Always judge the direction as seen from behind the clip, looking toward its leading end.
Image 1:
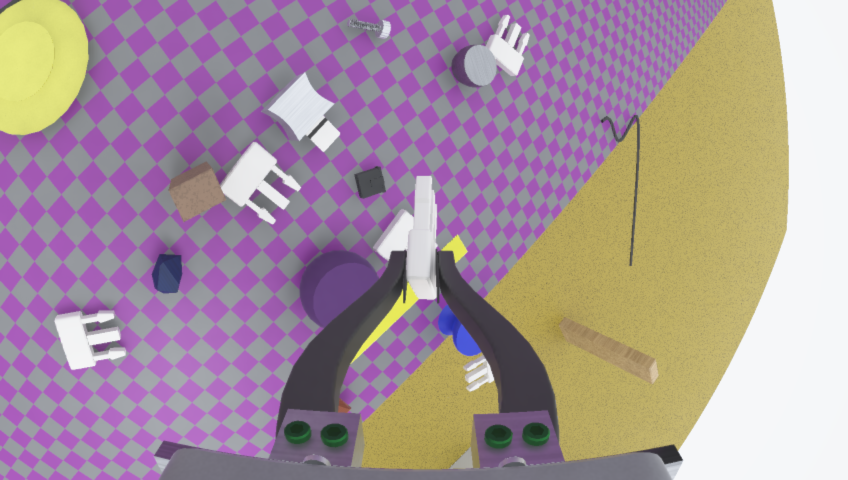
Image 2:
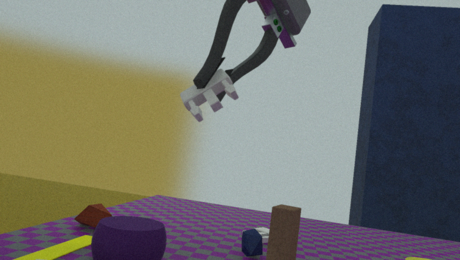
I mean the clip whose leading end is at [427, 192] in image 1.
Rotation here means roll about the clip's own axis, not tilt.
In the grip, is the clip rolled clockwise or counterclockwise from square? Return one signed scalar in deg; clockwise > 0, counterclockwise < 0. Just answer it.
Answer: -6
